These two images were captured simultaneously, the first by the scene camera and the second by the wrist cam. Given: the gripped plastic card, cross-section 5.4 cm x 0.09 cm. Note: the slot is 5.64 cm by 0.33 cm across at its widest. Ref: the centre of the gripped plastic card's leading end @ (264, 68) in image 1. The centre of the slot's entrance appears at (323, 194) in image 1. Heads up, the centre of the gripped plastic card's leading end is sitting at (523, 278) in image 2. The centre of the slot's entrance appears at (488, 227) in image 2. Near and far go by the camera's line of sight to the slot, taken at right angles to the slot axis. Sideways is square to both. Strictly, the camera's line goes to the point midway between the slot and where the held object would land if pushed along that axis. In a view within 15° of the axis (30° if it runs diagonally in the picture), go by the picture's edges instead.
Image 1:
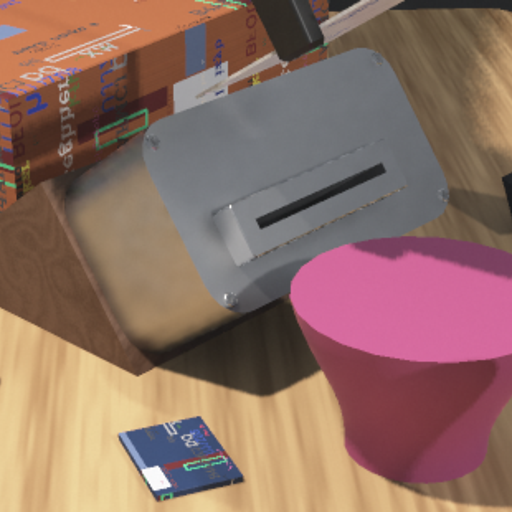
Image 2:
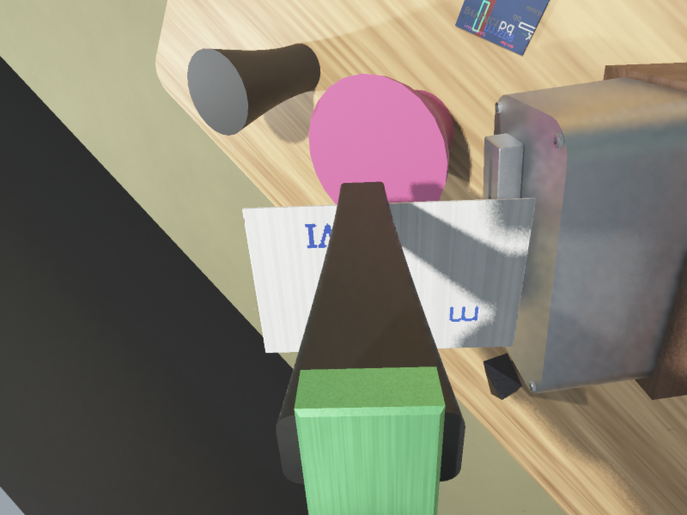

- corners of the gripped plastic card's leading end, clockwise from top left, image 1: (198, 94), (325, 40), (326, 43), (199, 97)
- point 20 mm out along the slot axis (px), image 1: (369, 169)
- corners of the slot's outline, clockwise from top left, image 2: (489, 157), (492, 160), (488, 288), (485, 284)
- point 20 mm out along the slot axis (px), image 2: (438, 235)
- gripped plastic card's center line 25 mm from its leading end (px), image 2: (444, 280)
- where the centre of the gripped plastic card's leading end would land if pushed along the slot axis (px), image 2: (531, 277)
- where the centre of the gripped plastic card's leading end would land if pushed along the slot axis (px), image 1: (259, 71)
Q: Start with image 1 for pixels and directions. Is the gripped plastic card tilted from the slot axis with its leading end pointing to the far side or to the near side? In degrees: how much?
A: 5° to the far side
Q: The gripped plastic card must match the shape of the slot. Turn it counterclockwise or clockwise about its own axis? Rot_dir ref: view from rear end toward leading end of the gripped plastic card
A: clockwise
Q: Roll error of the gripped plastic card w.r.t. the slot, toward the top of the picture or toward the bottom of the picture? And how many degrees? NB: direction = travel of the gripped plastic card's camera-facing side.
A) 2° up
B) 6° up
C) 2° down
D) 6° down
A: C
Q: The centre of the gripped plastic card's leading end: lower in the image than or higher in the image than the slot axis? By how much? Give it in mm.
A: 39.4 mm higher
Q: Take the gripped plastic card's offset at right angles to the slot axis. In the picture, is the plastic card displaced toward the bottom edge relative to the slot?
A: No
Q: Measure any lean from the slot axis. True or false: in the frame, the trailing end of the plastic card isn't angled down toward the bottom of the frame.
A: False
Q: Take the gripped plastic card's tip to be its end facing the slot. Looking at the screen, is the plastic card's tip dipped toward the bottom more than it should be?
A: No
